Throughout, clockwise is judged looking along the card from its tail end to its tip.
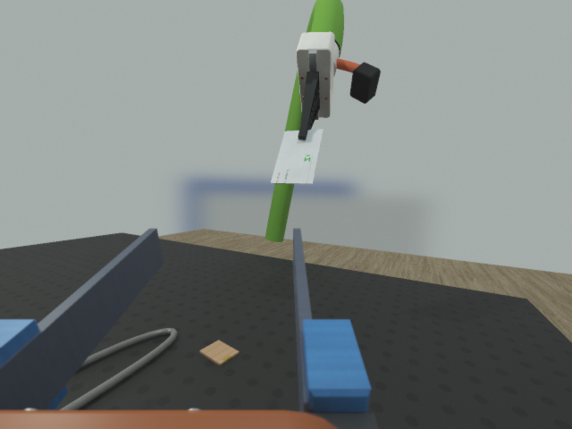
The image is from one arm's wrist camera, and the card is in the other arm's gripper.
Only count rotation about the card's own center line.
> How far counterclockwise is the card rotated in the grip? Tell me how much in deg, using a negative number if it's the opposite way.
-9
